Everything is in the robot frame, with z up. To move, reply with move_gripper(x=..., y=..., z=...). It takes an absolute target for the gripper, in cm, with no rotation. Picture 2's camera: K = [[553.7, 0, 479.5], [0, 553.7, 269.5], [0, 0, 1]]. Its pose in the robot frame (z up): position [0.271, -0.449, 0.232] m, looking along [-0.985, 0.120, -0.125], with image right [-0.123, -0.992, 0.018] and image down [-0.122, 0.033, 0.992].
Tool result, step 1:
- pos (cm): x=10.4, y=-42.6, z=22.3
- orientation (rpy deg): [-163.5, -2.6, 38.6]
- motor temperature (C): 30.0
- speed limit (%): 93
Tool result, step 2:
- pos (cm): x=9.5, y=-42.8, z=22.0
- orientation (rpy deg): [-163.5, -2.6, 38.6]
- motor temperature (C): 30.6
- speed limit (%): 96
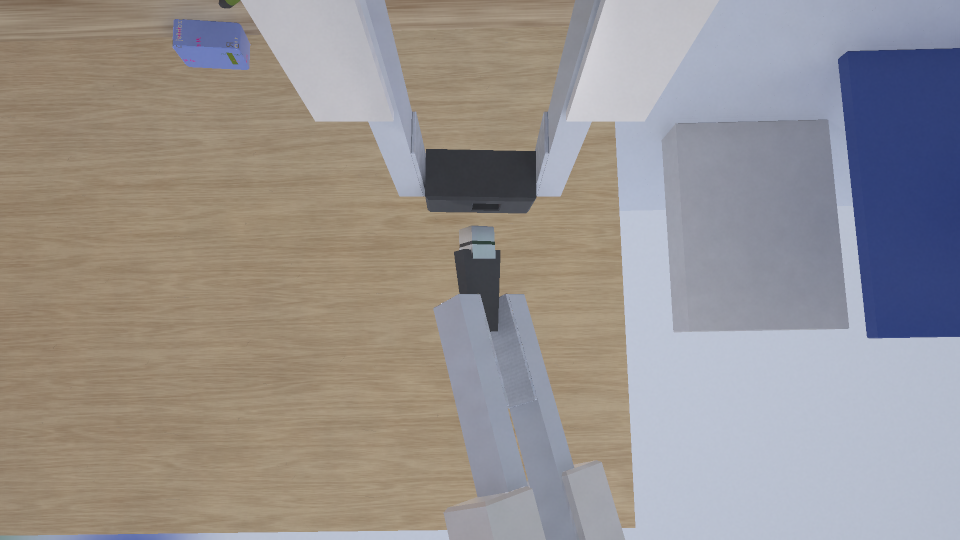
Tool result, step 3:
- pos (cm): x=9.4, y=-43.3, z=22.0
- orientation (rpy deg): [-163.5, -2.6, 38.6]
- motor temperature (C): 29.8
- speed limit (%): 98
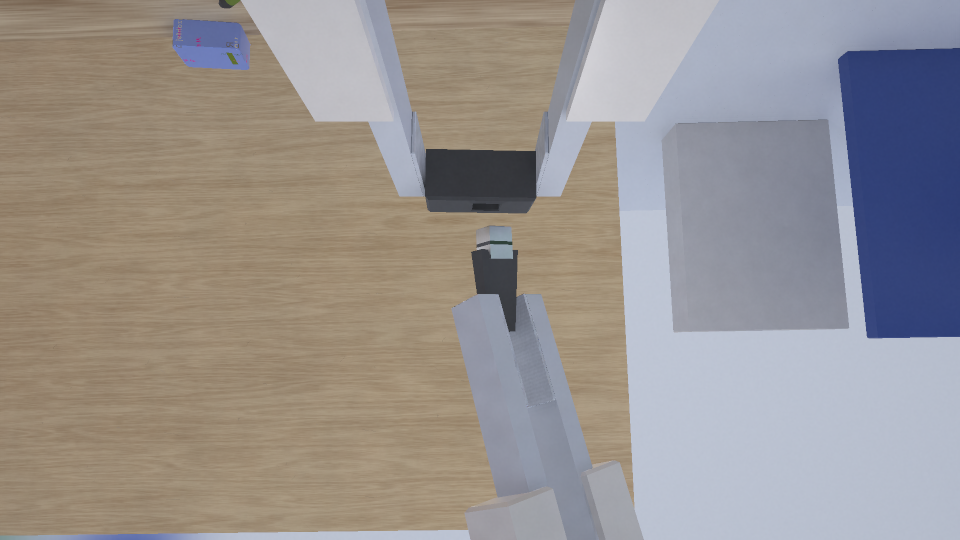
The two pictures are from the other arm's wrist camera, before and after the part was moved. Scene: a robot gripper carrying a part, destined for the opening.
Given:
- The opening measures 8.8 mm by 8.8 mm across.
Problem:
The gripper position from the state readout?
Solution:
x=9.4, y=-43.3, z=22.0
